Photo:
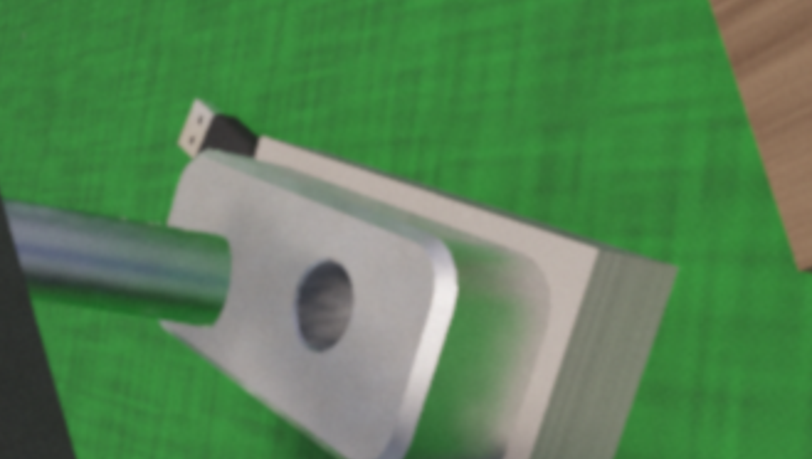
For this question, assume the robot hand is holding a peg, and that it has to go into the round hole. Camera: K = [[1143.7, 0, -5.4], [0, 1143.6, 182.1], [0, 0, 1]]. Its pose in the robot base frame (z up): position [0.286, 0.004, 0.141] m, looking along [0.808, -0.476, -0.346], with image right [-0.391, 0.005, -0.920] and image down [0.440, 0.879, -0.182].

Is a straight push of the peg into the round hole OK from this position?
No. Tilt the peg's rear end 13° to the near side, pivoting on its tip. Shift the peg 0.6 mm toward the bottom of the picture and 4.0 mm to the far side. Then guide it straight in.
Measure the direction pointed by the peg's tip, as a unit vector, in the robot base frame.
[-0.21, 0.10, -0.97]
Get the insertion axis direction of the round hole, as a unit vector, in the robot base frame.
[0.00, 0.00, -1.00]
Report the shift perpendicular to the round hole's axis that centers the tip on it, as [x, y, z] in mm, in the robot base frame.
[3.9, -1.3, 0.0]
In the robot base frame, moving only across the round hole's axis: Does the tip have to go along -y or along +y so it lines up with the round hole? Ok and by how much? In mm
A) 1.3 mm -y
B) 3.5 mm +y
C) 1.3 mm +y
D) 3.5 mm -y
A
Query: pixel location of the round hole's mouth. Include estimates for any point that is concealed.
(321, 304)
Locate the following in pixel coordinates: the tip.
(214, 281)
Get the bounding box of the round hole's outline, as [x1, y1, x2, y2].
[294, 260, 351, 349]
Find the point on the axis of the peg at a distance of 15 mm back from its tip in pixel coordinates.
(111, 263)
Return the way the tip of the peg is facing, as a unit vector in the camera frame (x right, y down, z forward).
[0.98, 0.17, 0.12]
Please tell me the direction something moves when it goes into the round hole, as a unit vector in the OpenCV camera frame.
[0.92, 0.18, 0.35]
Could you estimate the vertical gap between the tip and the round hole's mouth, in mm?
21.6 mm
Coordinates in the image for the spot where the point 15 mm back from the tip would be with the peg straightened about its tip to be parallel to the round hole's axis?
(120, 264)
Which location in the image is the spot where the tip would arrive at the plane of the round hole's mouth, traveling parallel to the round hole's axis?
(339, 303)
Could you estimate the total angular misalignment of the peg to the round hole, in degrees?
13°
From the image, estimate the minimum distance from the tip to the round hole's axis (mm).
4.1 mm
